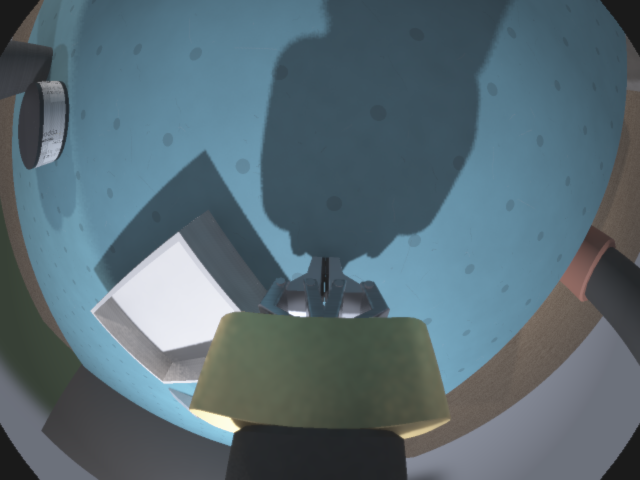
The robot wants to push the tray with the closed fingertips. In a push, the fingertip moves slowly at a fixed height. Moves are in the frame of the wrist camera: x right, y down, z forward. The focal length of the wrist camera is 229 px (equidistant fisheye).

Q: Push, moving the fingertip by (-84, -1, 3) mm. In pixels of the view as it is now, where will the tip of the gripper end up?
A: (203, 267)

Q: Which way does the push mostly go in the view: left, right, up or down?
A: left

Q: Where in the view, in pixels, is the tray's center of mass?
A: (176, 322)

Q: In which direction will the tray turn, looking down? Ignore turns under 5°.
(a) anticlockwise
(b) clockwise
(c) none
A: a

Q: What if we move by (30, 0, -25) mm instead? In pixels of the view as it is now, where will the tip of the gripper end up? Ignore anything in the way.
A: (382, 278)

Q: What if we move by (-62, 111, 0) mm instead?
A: (245, 406)
